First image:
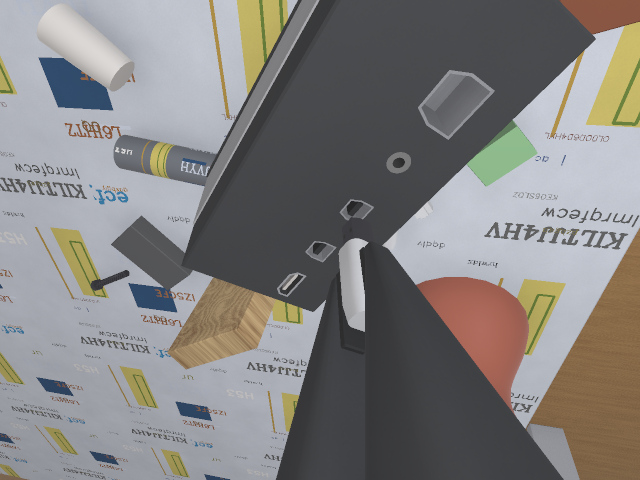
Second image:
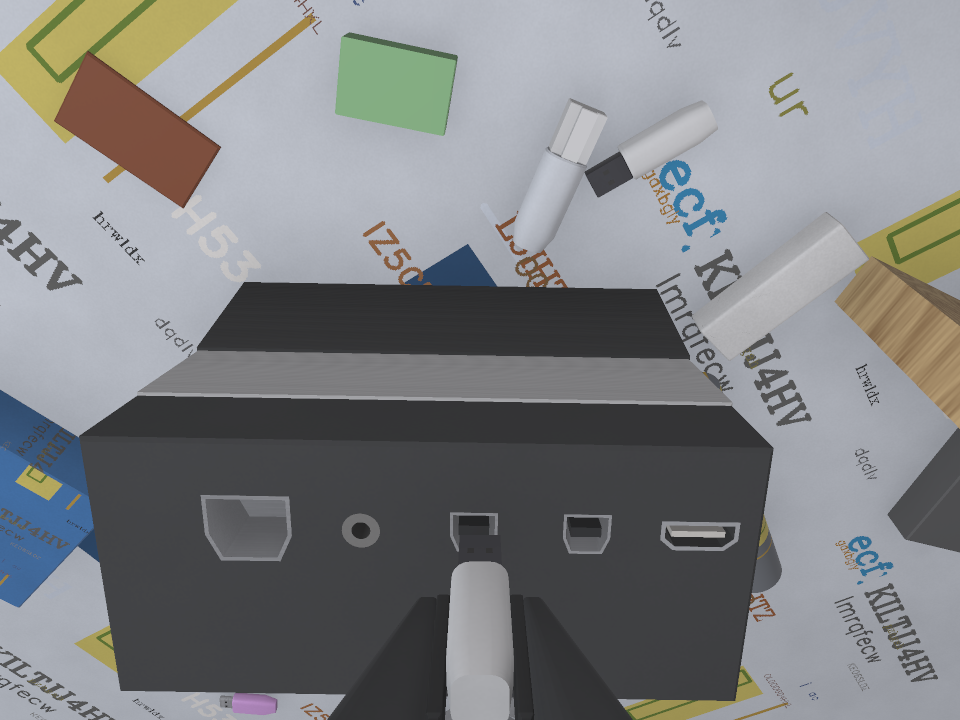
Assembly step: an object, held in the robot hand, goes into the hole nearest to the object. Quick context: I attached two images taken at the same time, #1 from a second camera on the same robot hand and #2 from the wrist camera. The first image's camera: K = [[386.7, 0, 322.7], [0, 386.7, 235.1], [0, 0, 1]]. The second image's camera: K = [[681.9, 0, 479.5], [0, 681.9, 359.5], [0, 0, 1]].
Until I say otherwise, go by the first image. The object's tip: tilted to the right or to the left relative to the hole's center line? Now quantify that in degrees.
Right, 1°
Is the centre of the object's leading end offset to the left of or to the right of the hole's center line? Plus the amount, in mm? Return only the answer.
Left, 0.9 mm
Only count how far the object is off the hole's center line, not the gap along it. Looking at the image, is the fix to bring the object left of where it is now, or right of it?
The fix is to bring it right.
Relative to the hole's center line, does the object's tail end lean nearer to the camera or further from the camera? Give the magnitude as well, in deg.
0°
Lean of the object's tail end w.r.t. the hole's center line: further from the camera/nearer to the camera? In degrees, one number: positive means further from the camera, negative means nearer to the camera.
0
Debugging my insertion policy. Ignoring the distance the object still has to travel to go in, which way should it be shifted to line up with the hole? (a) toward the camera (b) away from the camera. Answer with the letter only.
a
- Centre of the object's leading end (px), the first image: (355, 226)
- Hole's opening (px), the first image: (355, 211)
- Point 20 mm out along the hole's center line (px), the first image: (361, 251)
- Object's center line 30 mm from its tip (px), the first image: (363, 295)
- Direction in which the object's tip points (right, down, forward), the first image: [-0.02, -0.69, 0.73]
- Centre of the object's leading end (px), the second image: (479, 550)
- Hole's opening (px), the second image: (473, 532)
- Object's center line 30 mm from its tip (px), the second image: (479, 658)
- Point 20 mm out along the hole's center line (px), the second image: (472, 591)
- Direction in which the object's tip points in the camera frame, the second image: [0.00, -0.29, 0.96]
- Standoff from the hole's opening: 6.7 mm
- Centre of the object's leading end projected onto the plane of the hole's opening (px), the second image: (480, 532)
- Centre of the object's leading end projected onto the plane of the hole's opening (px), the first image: (353, 213)
